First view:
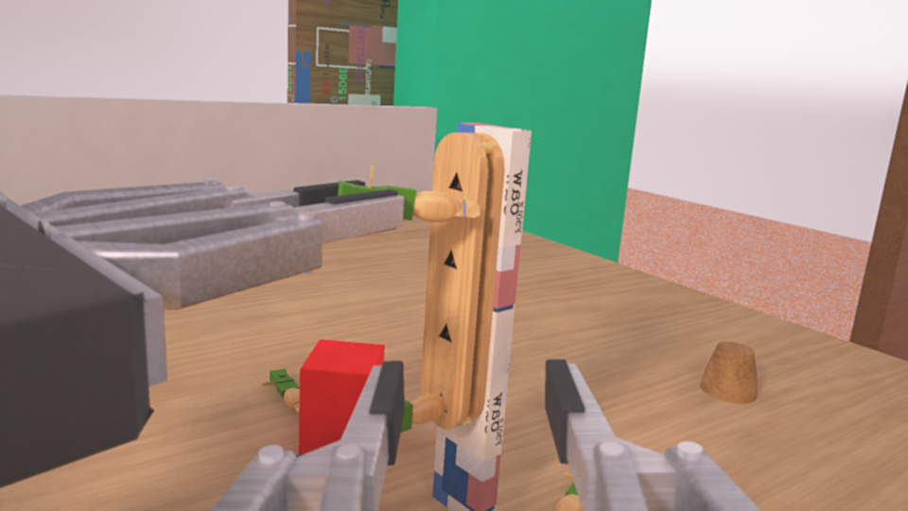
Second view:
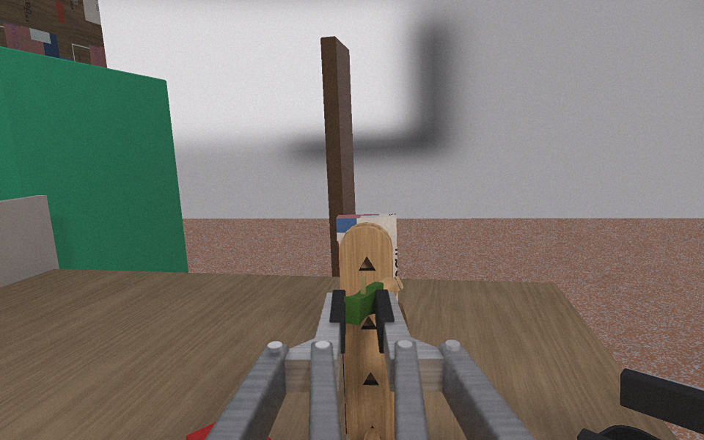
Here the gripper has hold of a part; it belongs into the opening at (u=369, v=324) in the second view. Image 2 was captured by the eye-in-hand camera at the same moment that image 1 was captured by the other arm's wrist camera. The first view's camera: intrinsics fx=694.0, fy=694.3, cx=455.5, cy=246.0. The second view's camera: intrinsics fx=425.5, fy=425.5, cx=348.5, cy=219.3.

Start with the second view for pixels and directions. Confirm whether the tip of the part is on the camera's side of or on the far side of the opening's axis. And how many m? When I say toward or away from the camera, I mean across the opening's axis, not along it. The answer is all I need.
camera's side, 0.0256 m
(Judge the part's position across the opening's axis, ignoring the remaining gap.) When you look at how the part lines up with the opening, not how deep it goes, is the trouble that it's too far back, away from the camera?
No
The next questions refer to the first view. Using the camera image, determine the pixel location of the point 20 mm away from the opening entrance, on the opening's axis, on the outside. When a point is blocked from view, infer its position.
(413, 267)
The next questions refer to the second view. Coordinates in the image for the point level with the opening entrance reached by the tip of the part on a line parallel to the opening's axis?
(399, 280)
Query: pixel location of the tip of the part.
(399, 282)
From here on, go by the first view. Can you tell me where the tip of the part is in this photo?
(478, 211)
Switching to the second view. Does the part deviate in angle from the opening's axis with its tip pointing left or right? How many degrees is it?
right, 21°
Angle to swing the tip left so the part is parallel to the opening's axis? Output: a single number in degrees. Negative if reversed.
21
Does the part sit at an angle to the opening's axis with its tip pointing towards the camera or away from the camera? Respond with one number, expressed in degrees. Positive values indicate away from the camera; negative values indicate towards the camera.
5
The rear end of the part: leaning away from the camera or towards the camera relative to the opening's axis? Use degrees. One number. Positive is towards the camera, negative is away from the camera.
5
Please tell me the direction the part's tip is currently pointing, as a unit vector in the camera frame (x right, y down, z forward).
[0.45, -0.08, 0.89]
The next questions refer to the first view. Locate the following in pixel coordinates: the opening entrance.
(450, 261)
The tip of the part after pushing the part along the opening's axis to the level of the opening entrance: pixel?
(482, 211)
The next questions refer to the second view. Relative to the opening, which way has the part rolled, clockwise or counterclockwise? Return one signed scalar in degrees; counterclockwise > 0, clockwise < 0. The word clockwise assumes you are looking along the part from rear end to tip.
-2
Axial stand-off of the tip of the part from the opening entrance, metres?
0.0020 m
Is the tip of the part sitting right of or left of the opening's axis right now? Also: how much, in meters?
right, 0.0152 m
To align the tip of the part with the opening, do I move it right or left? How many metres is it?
left, 0.0152 m
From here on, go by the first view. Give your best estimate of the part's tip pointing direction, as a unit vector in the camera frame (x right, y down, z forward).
[0.92, 0.08, 0.38]
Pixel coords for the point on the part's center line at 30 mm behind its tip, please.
(406, 203)
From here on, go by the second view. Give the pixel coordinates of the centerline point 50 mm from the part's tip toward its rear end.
(358, 307)
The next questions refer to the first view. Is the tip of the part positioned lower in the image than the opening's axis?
no
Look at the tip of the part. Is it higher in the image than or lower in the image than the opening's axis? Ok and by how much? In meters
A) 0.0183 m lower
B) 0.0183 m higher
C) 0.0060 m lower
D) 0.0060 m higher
B
